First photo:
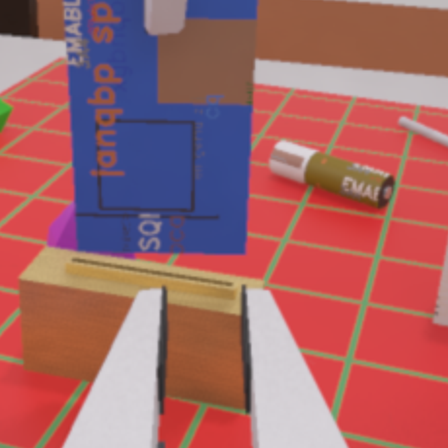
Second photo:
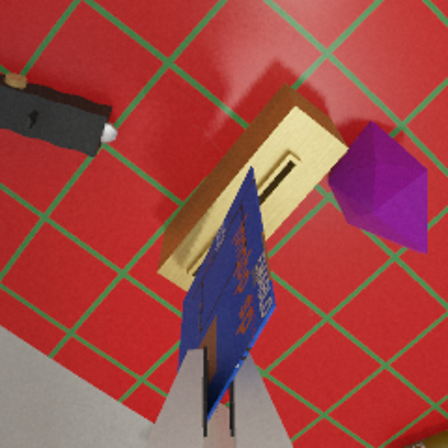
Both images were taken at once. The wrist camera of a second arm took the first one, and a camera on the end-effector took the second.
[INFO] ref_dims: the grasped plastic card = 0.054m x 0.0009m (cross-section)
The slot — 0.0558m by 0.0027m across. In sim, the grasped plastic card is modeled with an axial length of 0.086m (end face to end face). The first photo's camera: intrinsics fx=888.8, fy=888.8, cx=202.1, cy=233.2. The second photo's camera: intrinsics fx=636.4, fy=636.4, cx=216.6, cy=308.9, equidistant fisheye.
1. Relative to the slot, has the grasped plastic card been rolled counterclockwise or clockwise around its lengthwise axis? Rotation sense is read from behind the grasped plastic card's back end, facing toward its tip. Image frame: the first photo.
counterclockwise

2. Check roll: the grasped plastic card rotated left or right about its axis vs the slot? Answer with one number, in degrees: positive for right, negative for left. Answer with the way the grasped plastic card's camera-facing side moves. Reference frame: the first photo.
13

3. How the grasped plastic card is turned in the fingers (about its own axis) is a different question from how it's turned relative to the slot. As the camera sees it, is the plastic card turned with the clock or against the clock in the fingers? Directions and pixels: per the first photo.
with

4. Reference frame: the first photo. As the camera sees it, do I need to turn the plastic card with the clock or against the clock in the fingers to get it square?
against

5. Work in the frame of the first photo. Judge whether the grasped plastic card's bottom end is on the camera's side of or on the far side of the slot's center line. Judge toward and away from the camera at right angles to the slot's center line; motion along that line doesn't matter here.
camera's side

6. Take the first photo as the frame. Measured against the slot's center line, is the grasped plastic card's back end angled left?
yes

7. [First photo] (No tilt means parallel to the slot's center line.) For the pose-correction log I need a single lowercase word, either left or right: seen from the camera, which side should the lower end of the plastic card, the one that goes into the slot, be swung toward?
left
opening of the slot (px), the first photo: (150, 271)
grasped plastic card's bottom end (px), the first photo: (161, 253)
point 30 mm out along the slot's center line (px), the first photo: (152, 189)
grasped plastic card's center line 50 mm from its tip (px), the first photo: (161, 103)
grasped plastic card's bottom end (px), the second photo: (216, 236)
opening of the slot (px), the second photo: (242, 221)
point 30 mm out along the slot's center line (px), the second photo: (244, 262)
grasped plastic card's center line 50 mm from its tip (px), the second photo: (216, 316)
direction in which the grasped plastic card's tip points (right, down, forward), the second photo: [0.00, -0.52, 0.86]
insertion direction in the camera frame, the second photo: [0.01, -0.54, 0.84]
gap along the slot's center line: 11.5 mm
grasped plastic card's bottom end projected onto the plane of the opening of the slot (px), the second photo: (216, 222)
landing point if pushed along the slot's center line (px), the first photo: (160, 284)
